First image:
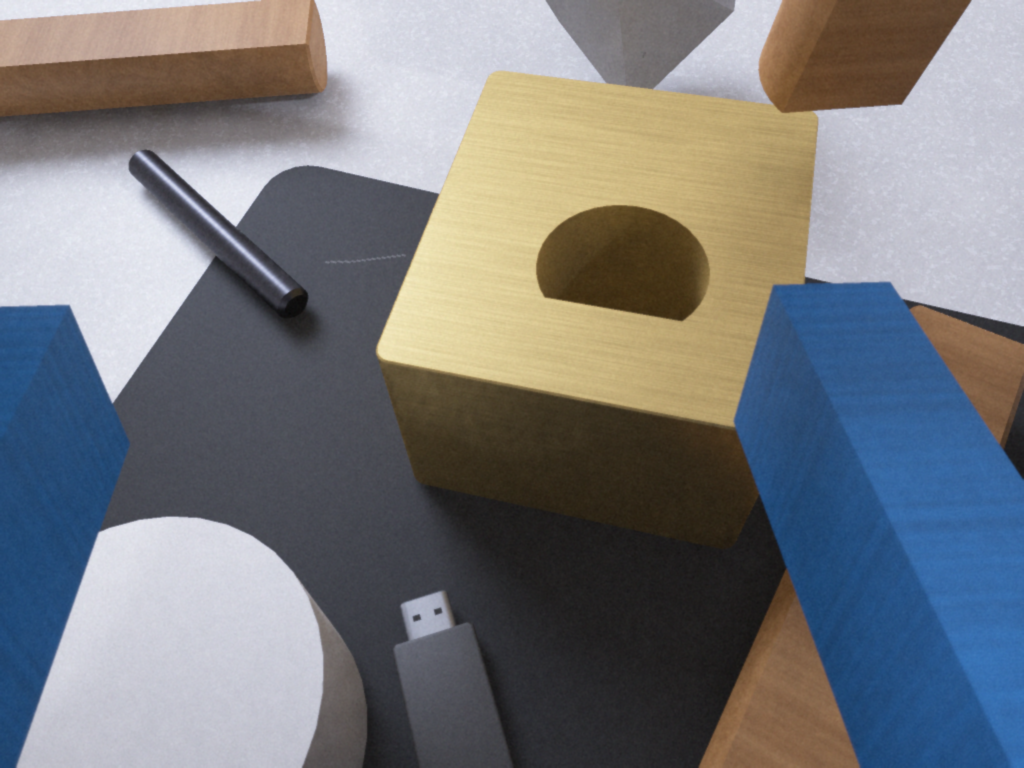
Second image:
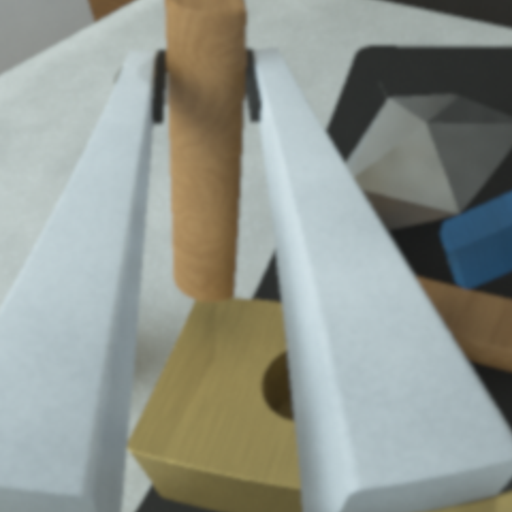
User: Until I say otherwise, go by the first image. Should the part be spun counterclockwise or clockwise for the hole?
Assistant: Clockwise
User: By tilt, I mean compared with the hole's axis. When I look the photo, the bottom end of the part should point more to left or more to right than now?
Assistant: right
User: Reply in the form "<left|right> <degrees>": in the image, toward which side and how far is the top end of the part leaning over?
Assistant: right 7
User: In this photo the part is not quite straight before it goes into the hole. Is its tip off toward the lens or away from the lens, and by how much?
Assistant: Away from the lens, 9°
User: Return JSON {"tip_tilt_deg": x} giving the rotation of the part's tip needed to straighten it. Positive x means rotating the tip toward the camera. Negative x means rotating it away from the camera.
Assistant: {"tip_tilt_deg": 9}
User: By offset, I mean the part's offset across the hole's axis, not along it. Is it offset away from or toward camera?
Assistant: Away
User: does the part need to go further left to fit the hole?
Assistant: yes
